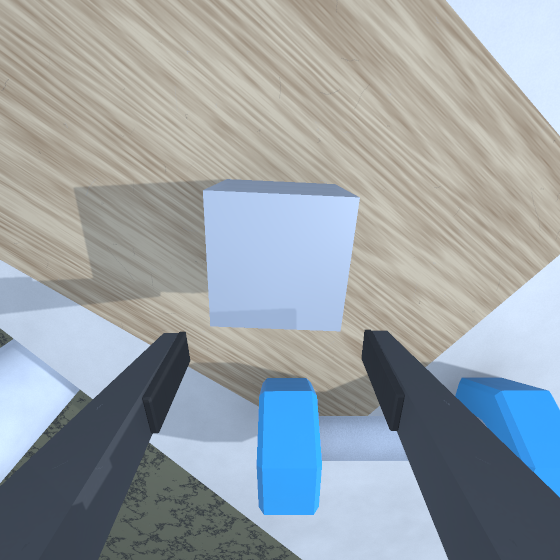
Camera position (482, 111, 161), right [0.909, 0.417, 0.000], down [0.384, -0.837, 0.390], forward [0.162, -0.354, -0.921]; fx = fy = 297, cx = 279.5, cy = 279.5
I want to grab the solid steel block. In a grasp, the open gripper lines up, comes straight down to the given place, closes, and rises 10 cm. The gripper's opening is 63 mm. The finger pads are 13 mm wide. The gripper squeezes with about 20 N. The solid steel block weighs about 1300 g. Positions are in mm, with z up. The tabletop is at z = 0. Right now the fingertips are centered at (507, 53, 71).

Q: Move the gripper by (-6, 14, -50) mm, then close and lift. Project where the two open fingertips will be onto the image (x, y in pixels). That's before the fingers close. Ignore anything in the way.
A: (214, 260) and (340, 259)

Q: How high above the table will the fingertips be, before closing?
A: 21 mm

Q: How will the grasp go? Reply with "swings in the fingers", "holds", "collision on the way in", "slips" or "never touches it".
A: holds
